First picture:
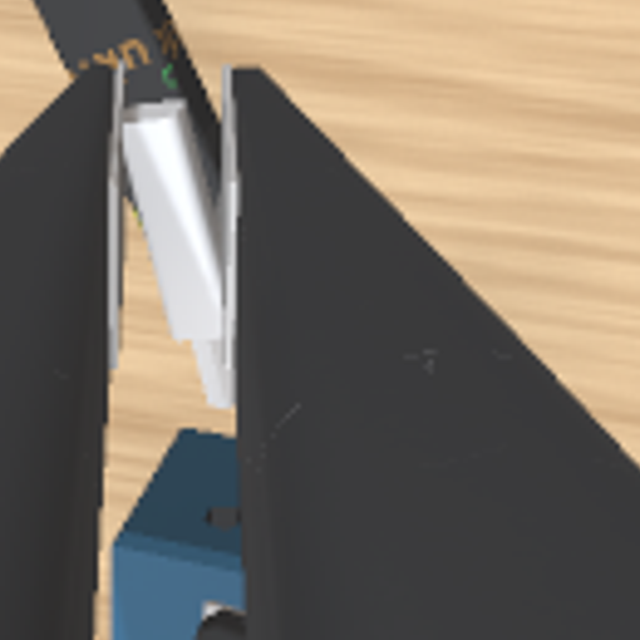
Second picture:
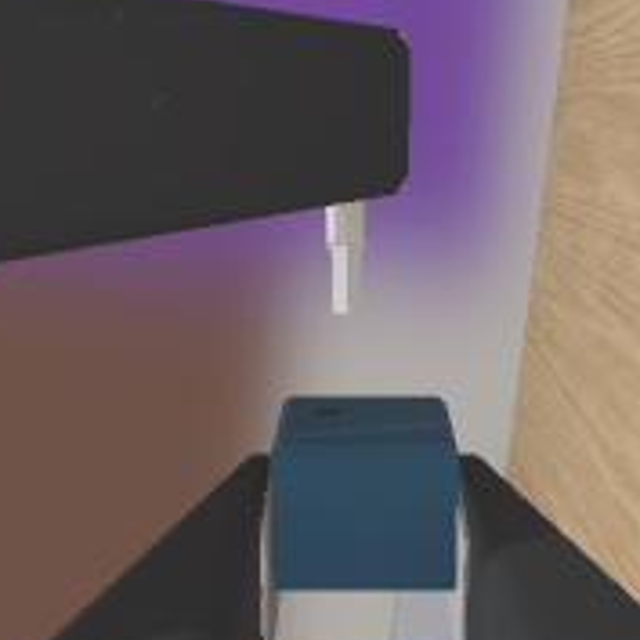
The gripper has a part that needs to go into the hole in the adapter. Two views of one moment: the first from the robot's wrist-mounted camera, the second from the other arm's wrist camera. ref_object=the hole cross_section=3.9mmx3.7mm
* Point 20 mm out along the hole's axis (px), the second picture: [329, 234]
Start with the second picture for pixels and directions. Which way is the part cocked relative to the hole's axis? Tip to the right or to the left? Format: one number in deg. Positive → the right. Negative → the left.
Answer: 1.1
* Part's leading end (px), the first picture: [227, 399]
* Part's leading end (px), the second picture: [348, 313]
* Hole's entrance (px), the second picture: [331, 411]
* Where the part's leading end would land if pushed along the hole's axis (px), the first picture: [225, 503]
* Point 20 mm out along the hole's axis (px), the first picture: [228, 325]
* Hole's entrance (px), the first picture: [224, 516]
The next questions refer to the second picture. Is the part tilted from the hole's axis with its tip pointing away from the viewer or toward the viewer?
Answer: Toward
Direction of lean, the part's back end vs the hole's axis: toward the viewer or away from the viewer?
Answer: Away
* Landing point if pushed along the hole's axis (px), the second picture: [348, 410]
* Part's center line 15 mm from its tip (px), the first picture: [187, 250]
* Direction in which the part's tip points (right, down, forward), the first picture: [0.24, 0.90, 0.37]
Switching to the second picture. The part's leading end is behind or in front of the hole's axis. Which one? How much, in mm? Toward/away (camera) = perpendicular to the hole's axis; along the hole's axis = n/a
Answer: 0.5 mm behind
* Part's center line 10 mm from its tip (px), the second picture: [345, 223]
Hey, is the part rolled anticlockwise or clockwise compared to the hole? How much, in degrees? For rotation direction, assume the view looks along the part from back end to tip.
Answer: Unclear from this view: probably between 27.0° clockwise and 5.0° anticlockwise. A closer look or another angle would help.
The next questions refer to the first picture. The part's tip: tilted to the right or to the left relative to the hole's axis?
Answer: Right
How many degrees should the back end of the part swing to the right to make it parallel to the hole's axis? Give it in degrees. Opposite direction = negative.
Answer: 14.3
